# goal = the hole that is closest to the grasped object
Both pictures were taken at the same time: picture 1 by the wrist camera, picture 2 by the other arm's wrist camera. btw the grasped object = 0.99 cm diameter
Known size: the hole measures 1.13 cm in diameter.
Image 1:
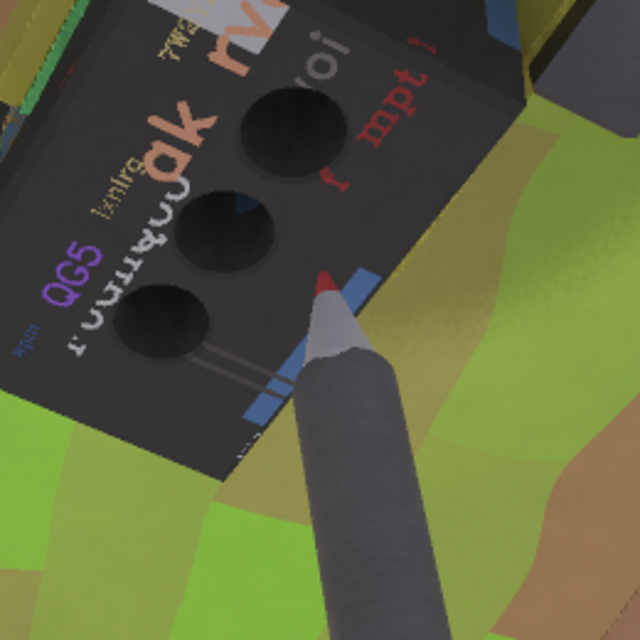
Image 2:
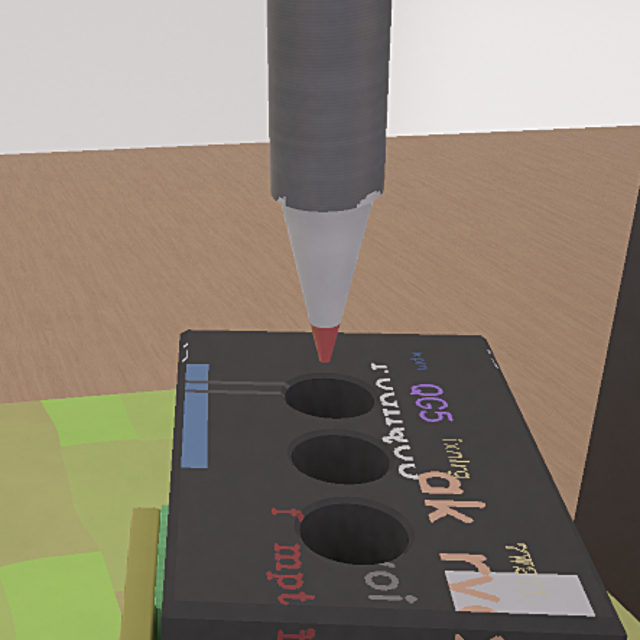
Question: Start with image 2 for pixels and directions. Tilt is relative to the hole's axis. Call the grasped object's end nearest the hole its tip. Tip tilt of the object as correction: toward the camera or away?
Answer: As correction, the tip should be tilted 6° toward the camera.

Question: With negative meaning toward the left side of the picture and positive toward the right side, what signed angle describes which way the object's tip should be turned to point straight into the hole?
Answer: -4°

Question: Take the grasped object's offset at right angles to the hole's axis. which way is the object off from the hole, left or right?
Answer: left

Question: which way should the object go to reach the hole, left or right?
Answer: right

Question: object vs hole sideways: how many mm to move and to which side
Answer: 4.5 mm, right
